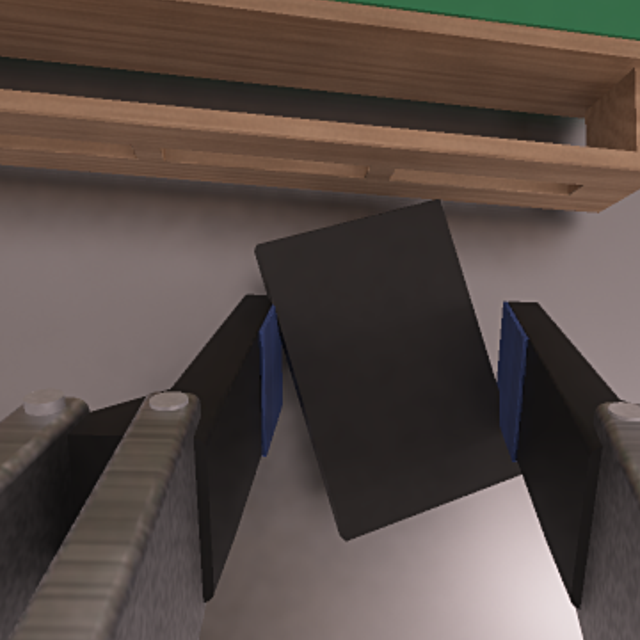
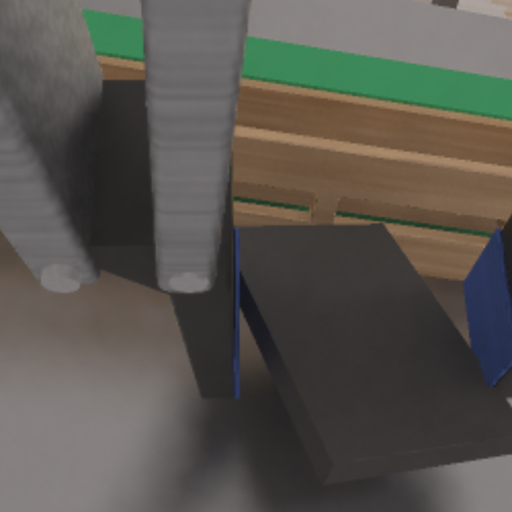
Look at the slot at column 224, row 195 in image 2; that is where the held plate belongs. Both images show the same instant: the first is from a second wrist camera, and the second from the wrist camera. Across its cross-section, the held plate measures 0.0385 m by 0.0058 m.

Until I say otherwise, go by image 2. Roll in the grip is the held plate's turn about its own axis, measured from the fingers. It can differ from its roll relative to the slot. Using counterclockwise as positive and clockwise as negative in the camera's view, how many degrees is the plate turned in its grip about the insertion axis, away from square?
-14°

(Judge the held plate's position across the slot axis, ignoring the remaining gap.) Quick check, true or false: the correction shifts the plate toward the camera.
True

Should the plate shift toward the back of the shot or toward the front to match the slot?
Toward the front

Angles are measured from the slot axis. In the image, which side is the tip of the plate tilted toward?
Left

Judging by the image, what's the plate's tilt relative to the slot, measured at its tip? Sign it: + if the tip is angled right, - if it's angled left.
-18°

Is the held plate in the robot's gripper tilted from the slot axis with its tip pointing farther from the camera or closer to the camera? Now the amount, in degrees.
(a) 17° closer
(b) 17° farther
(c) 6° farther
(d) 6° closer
d

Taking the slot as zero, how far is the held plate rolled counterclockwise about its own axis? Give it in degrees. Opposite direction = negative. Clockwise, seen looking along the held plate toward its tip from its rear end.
-3

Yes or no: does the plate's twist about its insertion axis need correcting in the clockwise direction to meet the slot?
No
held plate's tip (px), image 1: (348, 223)
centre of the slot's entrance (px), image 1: (267, 164)
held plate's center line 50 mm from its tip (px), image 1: (421, 463)
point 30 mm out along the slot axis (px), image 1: (260, 314)
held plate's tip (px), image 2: (300, 235)
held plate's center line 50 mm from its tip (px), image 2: (407, 418)
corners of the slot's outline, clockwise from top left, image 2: (134, 167), (317, 193), (309, 221), (132, 196)
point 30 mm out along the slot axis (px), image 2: (222, 280)
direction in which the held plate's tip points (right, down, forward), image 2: [-0.32, -0.70, 0.64]
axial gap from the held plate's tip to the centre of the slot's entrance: 10.9 mm
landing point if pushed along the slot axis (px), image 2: (297, 206)
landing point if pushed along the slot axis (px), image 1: (350, 171)

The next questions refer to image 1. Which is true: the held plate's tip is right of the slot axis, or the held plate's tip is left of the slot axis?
right

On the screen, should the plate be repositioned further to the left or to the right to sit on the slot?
It should be repositioned further to the left.

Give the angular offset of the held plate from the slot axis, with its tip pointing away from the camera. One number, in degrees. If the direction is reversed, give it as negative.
-4
